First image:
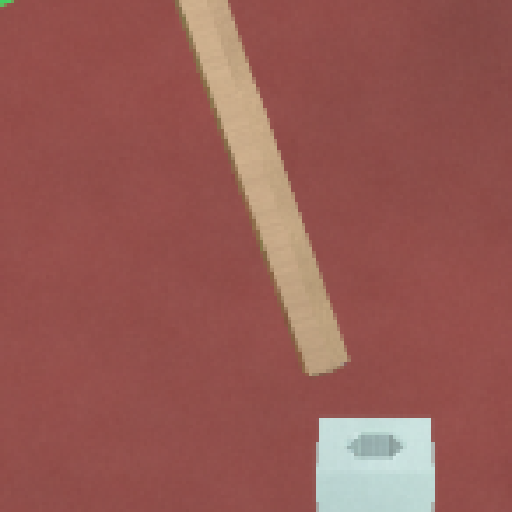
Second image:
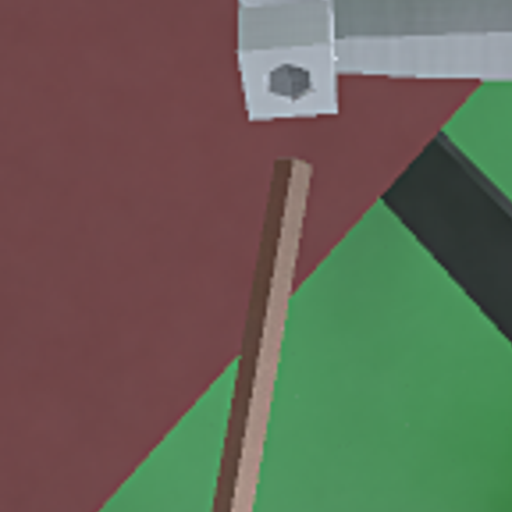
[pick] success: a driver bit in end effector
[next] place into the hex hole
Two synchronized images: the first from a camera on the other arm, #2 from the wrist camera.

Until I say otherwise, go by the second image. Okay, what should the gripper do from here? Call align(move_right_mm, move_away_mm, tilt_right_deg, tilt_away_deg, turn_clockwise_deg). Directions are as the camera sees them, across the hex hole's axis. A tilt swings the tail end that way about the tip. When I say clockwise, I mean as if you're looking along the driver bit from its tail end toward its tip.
align(-0.4, -4.3, 10, -19, -9)
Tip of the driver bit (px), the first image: [326, 369]
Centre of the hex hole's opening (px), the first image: [375, 444]
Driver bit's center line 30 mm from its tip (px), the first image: [216, 46]
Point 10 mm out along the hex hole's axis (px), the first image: [375, 345]
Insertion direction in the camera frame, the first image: [0.00, 0.93, 0.36]
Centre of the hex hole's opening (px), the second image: [288, 83]
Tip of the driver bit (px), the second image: [293, 164]
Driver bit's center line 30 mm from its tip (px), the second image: [243, 443]
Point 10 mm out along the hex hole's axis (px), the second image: [289, 155]
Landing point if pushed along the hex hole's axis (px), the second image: [292, 110]
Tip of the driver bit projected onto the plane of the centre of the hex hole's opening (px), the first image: [327, 444]

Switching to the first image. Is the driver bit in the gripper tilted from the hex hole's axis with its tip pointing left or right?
Right

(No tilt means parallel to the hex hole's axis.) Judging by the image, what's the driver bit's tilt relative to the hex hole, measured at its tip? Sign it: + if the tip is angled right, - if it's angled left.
17.8°
